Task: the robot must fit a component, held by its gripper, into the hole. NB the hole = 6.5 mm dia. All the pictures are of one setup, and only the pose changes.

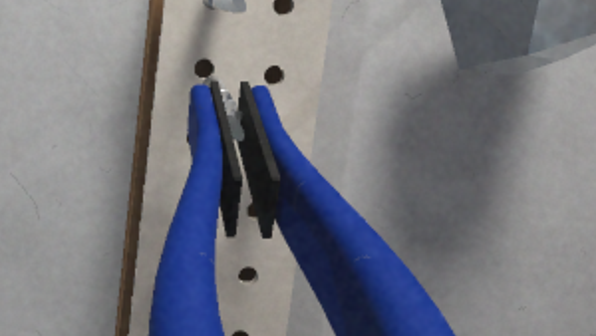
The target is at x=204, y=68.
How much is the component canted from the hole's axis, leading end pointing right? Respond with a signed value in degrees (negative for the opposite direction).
4
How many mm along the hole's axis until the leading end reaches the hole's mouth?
Hard to tell from nearly end-on: roughly 14 to 39 mm. A side view would help.

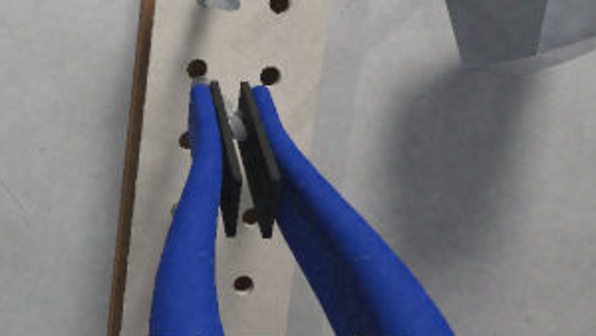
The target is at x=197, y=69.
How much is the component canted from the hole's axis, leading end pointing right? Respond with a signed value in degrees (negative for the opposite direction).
0
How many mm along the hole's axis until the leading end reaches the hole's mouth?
Hard to tell from nearly end-on: roughly 5 to 28 mm. A side view would help.

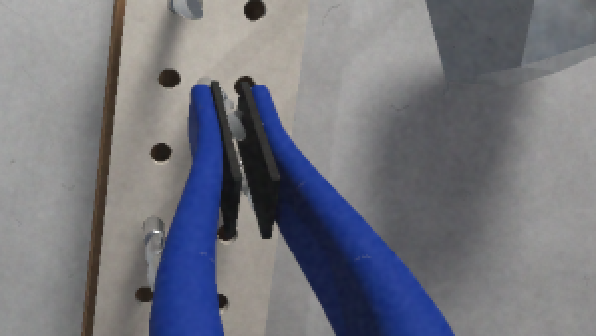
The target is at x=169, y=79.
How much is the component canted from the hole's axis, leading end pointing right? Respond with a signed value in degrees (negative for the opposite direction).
1
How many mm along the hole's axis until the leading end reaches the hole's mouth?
Hard to tell from nearly end-on: roughly 0 to 18 mm. A side view would help.

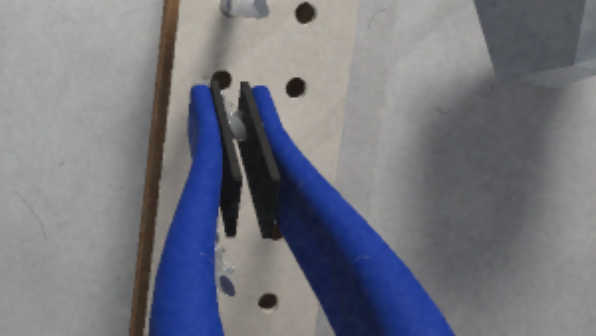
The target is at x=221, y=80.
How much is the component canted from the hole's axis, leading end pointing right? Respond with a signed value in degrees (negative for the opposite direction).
-1
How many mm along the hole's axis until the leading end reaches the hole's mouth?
Hard to tell from nearly end-on: roughly 0 to 23 mm. A side view would help.

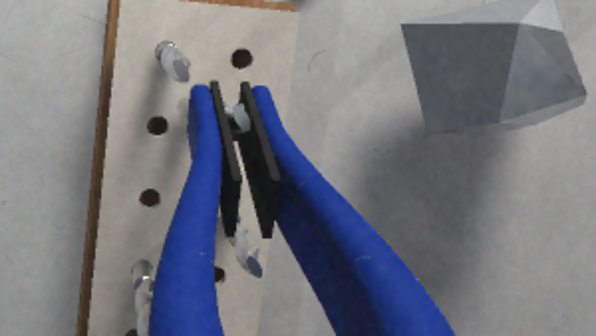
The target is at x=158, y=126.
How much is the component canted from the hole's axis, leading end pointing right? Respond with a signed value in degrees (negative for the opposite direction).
-4
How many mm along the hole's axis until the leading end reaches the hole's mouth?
Hard to tell from nearly end-on: roughly 0 to 21 mm. A side view would help.

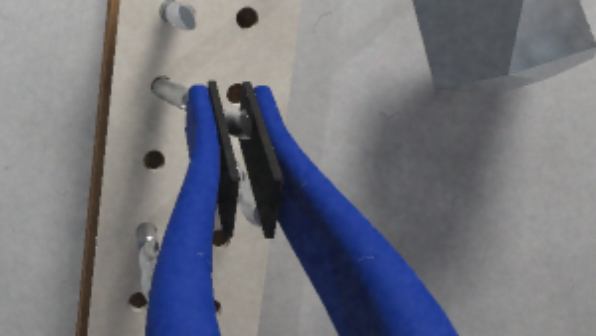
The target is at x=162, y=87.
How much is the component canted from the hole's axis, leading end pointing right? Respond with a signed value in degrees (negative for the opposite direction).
-12
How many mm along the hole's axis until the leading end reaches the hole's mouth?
Hard to tell from nearly end-on: roughly 0 to 20 mm. A side view would help.

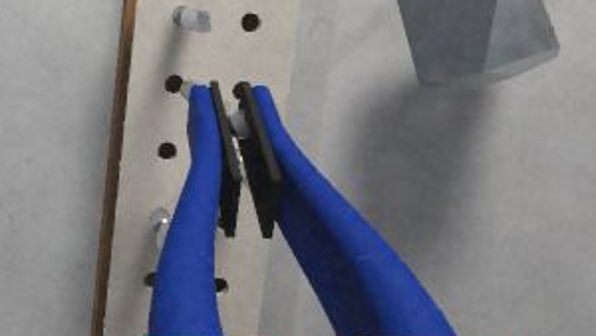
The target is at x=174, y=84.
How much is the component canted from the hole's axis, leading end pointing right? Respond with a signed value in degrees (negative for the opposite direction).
-2
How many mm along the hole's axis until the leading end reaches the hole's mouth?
Hard to tell from nearly end-on: roughly 19 to 44 mm. A side view would help.
